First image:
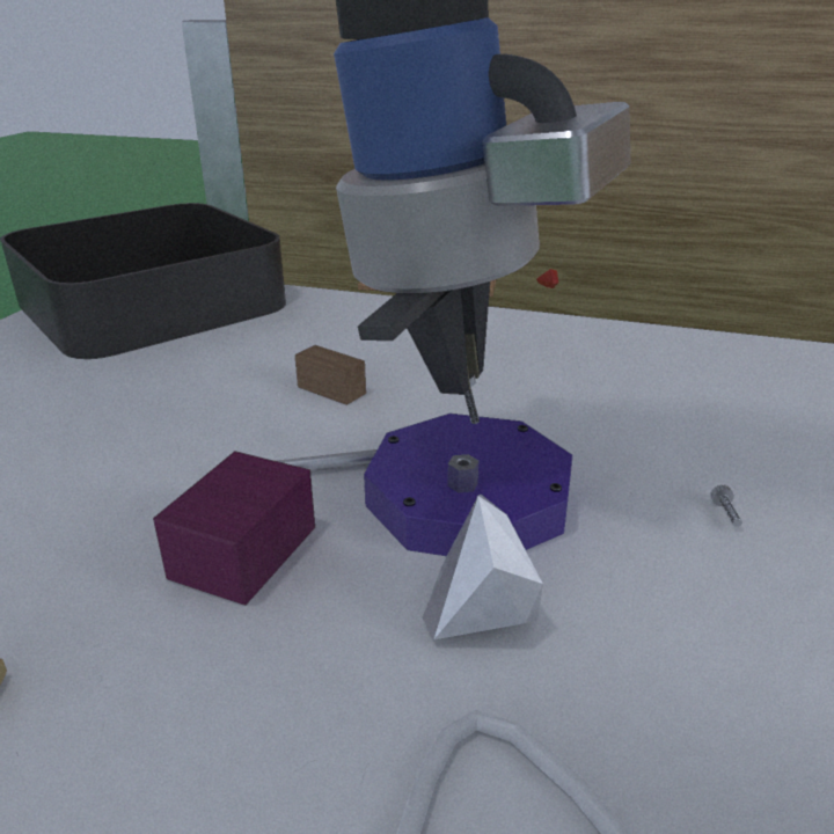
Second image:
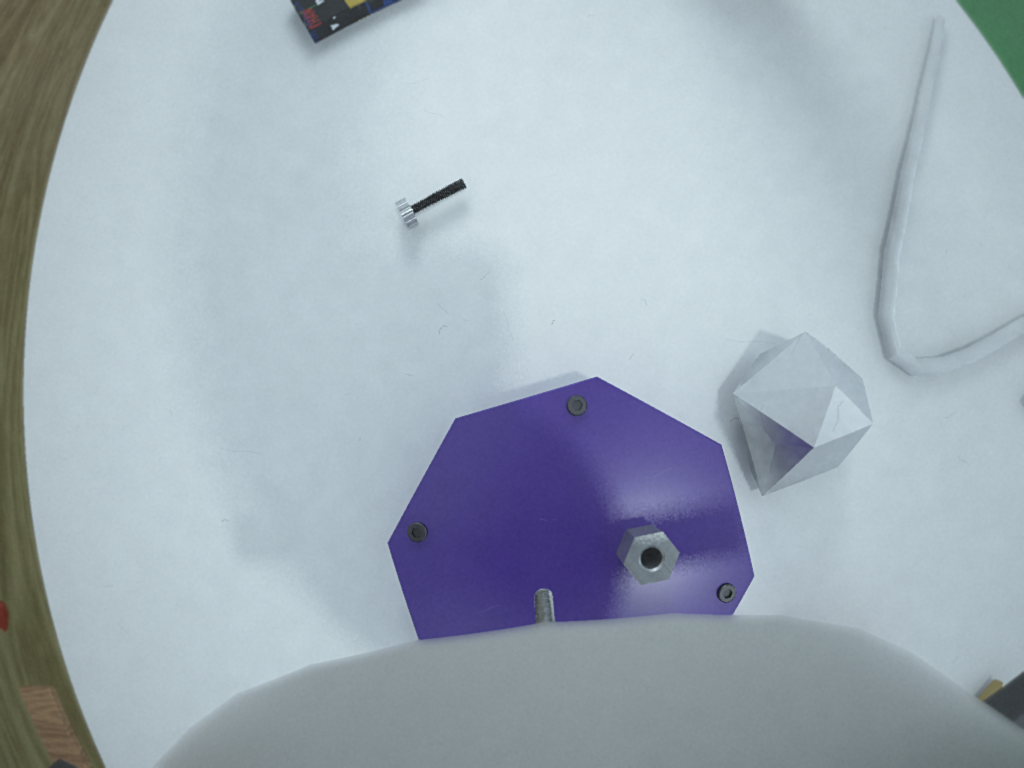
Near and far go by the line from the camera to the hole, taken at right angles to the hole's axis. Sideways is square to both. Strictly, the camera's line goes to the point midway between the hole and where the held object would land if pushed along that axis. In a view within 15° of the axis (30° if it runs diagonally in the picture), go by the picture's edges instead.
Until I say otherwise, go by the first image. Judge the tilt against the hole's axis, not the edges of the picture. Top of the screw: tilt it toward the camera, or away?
Toward

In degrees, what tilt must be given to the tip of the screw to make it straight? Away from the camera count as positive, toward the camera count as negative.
+5°

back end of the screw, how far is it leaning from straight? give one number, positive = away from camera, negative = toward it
+5°

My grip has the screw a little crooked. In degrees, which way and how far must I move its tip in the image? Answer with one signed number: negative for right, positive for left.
15°

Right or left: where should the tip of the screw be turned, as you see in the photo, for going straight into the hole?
left

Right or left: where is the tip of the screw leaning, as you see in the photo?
right

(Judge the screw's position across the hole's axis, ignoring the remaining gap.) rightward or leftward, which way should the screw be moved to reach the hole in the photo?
leftward

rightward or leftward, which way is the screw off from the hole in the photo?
rightward

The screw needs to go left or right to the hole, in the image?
Left

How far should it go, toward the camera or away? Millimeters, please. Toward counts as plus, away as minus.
+25.1 mm
